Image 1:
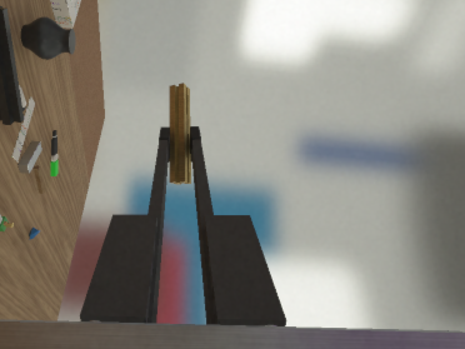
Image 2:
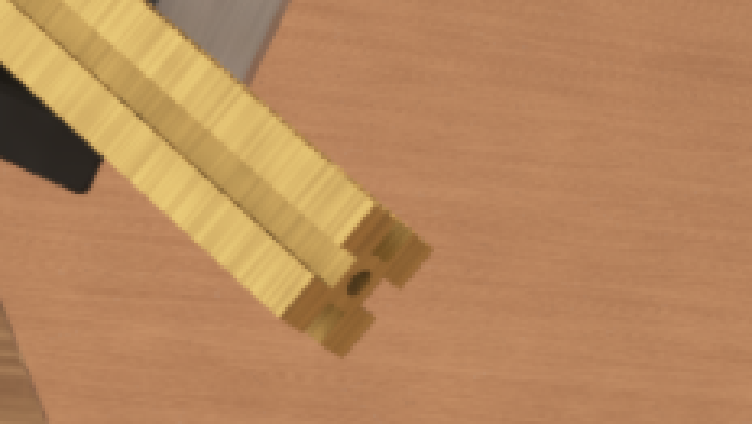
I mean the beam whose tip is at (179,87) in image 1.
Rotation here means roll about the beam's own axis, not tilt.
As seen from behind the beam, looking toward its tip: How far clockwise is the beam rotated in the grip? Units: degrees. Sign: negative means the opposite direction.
-24
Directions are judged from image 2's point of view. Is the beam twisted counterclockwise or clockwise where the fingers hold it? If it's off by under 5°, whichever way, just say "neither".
Clockwise
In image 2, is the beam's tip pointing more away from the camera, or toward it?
Toward
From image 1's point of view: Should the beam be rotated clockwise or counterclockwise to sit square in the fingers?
Clockwise
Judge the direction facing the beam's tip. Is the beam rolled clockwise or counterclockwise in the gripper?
Clockwise
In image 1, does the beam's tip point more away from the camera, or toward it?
Away
